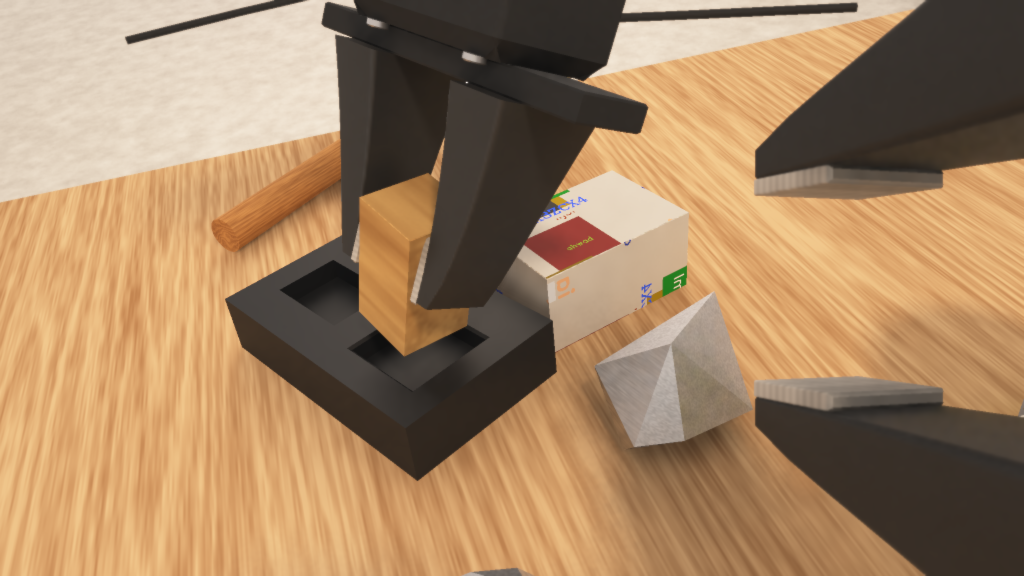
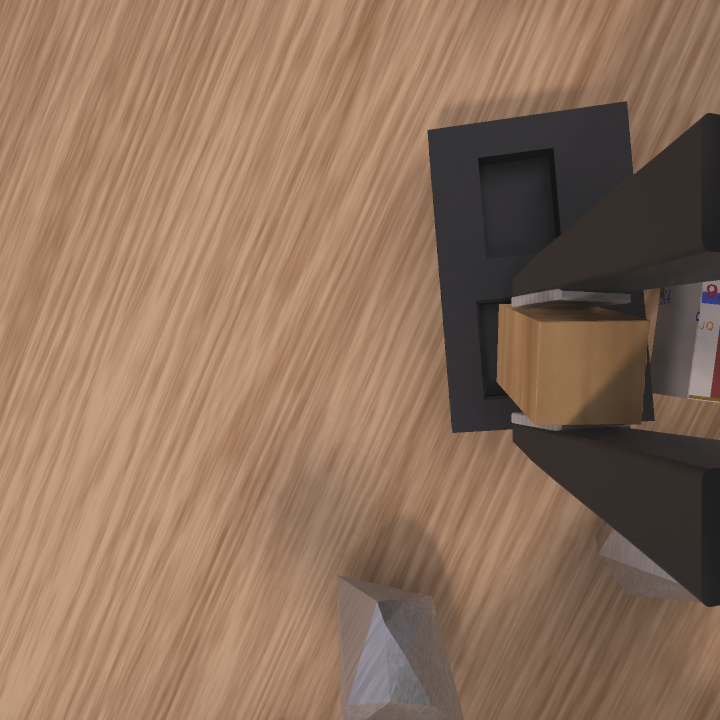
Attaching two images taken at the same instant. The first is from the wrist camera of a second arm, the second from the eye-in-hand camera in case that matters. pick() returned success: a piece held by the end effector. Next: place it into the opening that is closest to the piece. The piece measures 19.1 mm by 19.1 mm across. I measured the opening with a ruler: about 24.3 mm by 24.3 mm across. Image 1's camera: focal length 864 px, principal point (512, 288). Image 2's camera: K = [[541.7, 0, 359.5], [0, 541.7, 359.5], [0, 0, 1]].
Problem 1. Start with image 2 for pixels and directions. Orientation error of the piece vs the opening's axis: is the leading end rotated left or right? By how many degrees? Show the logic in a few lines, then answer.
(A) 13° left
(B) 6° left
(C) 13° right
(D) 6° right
Leading end at (537, 342)
30 mm back along its center line: (582, 368)
If it were straight, that would be at (565, 338)
The difference has a component of 17.6 px right
At about 5.6 px/mm, that's 17.6 / 5.6 = 3.1 mm
Its rear end leans asin(3.1 / 30) = 6° that way, so its leading end points left
Answer: B
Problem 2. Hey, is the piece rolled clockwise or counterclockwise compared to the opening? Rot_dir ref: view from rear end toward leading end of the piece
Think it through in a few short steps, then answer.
Across its leading end, its midline runs from (535, 381) to (539, 303)
Matched to the opening, that would run from (539, 381) to (536, 303)
So it's rolled about 5° clockwise
Answer: Clockwise
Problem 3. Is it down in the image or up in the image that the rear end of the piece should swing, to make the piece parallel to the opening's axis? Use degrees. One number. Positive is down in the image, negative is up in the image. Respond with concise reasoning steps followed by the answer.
Leading end at (537, 342)
30 mm back along its center line: (582, 368)
If it were straight, that would be at (565, 338)
The difference has a component of 30.6 px down in the image
At about 5.34 px/mm, that's 30.6 / 5.34 = 5.7 mm
Its rear end leans asin(5.7 / 30) = 11° that way, so its leading end points up in the image
Answer: -11
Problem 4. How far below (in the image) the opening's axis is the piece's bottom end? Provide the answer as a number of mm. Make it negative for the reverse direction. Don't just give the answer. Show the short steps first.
Leading end at (537, 342), opening at (531, 346)
Gap along the axis ≈ 7.2 mm
Pushed straight in, it lands at (532, 343)
Its miss has a component of 2.3 px up in the image
Scale that way ≈ 3.93 px/mm
Offset = 2.3 / 3.93 = 0.6 mm
Answer: -0.6
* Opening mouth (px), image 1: (418, 342)
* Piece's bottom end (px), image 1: (413, 319)
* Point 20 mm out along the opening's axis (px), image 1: (405, 278)
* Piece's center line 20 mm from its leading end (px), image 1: (416, 256)
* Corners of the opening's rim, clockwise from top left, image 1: (351, 348), (423, 302), (485, 337), (412, 389)
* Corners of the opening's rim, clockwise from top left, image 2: (479, 303), (577, 293), (585, 390), (486, 397)
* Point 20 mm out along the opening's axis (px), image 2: (546, 343)
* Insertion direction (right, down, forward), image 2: [0.15, 0.00, 0.99]
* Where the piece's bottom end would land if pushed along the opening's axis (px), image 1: (417, 341)
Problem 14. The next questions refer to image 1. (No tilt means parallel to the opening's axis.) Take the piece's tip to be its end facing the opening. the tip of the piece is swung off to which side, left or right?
left
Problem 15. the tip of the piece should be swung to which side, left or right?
right
